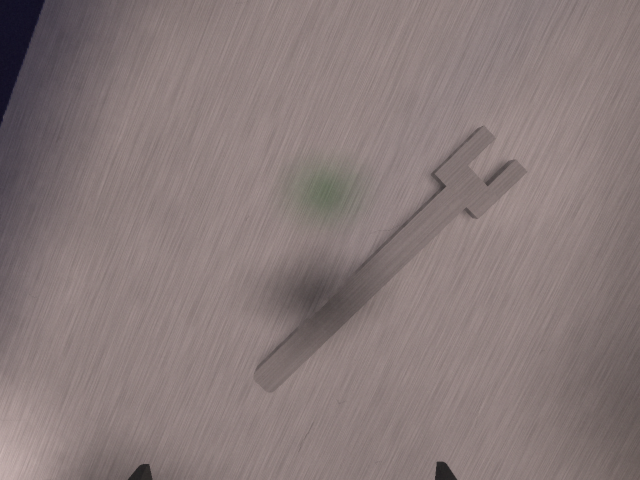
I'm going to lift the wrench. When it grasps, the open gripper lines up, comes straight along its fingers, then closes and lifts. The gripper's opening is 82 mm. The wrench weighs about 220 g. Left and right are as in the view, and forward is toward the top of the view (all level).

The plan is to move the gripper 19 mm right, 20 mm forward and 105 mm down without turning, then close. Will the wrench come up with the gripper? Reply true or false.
false

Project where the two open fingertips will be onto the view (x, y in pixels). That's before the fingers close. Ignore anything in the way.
[265, 309] and [423, 307]

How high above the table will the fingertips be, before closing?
15 mm
